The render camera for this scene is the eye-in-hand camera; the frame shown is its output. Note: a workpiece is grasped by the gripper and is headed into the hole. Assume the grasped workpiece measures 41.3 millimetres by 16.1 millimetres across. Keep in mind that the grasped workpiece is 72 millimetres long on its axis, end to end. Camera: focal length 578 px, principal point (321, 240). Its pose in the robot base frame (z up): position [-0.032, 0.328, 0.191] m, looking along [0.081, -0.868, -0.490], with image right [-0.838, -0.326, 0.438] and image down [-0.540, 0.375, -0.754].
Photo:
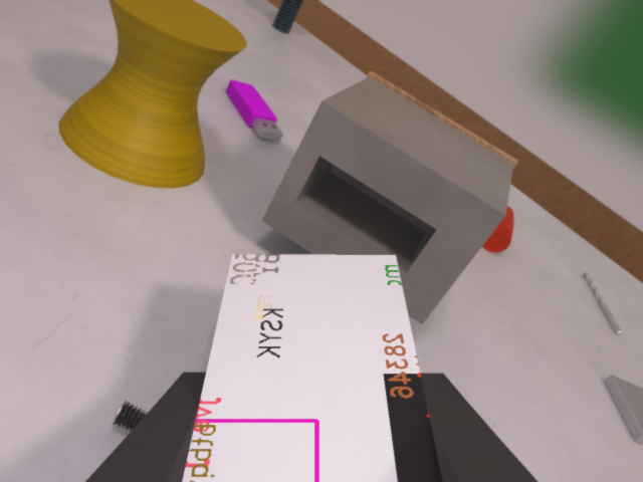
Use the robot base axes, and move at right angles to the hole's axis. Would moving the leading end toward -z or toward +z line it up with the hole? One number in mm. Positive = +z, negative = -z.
2.1

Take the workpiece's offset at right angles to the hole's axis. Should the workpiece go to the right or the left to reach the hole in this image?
The right

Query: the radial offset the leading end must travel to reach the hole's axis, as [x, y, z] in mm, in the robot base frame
[0.0, 0.0, 2.1]

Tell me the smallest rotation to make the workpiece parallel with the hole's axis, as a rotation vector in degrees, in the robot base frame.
[-1, 0, -21]

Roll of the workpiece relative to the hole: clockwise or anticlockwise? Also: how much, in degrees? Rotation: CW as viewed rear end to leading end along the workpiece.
anticlockwise, 25.4°

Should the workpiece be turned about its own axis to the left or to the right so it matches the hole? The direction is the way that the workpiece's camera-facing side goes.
right

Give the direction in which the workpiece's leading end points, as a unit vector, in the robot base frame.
[0.36, -0.93, -0.01]

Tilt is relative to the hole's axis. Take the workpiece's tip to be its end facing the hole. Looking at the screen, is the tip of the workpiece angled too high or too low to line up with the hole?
Too high

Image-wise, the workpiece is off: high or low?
Low

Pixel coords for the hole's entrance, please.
(363, 215)

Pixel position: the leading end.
(314, 279)

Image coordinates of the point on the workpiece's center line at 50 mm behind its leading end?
(313, 438)

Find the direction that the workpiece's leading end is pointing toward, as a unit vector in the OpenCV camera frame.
[-0.01, -0.54, 0.84]

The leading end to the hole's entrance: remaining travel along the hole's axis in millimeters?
45.3 mm

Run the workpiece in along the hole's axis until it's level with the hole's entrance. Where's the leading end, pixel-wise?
(360, 220)

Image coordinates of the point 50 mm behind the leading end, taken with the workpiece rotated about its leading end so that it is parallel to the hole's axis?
(223, 396)
